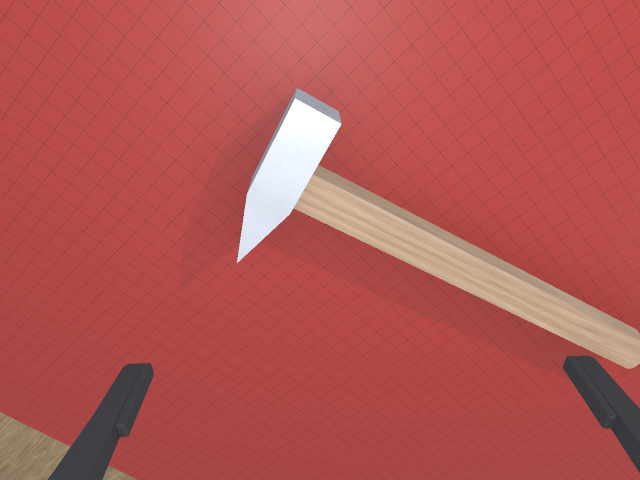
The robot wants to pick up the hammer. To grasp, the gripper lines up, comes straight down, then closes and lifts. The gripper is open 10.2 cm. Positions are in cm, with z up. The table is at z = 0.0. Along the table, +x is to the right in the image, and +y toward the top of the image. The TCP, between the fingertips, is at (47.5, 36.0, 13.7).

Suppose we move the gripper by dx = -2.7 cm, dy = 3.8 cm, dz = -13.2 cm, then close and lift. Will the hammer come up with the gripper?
No

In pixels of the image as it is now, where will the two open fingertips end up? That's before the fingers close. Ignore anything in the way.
(170, 95) and (388, 92)

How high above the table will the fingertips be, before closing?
0.5 cm

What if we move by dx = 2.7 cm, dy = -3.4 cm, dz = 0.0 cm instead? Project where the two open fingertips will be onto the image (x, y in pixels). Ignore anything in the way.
(271, 451) and (623, 445)

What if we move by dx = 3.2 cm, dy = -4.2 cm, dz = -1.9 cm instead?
(291, 412) and (593, 406)

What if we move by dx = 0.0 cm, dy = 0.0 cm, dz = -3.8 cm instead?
(191, 278) and (504, 273)

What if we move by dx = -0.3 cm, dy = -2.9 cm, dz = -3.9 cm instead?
(194, 342) and (477, 337)

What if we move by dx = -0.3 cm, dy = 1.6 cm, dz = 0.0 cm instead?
(126, 317) and (570, 310)

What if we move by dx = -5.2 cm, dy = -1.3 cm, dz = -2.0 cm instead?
(8, 348) and (346, 342)
